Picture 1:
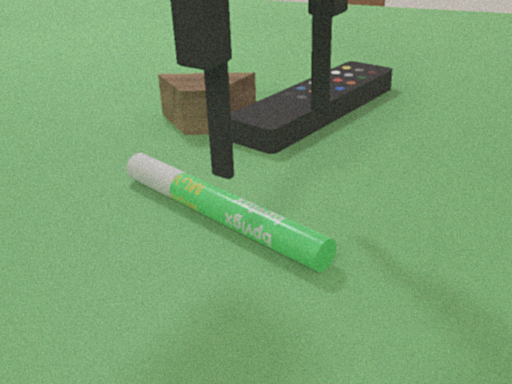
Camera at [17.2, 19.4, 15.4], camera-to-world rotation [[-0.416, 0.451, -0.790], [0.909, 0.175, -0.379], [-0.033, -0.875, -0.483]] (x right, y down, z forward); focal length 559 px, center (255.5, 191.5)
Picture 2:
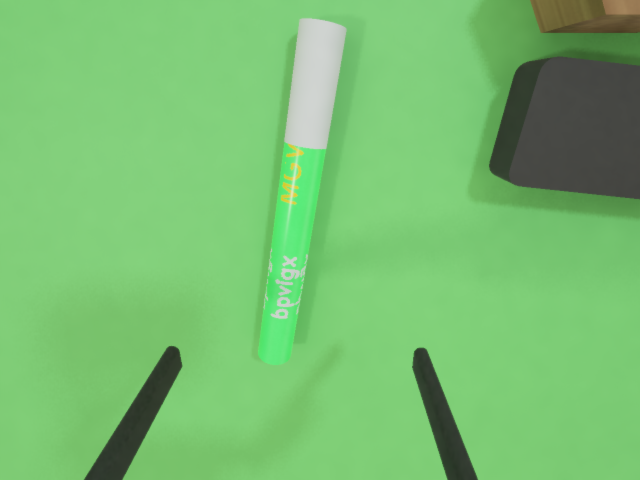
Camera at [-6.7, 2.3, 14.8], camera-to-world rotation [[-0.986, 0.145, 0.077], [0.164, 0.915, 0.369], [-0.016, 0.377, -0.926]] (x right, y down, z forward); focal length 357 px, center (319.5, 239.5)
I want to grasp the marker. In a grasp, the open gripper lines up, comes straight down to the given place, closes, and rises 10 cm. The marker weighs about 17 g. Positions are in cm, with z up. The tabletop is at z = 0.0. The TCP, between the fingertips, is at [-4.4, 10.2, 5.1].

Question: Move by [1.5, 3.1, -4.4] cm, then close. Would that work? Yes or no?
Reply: Yes

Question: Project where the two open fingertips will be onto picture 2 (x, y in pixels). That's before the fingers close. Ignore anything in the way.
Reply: [206, 349] and [366, 351]

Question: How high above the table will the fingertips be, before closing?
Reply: 0.7 cm

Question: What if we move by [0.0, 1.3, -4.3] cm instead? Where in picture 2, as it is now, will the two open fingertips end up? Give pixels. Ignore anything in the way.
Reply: [225, 316] and [393, 317]

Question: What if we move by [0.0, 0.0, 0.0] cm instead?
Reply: [182, 356] and [412, 357]

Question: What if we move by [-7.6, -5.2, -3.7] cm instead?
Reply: [376, 149] and [592, 149]

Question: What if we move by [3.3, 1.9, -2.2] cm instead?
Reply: [139, 367] and [323, 368]

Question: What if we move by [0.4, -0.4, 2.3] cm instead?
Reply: [132, 401] and [414, 404]

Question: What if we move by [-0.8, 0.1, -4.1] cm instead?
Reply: [233, 292] and [409, 293]
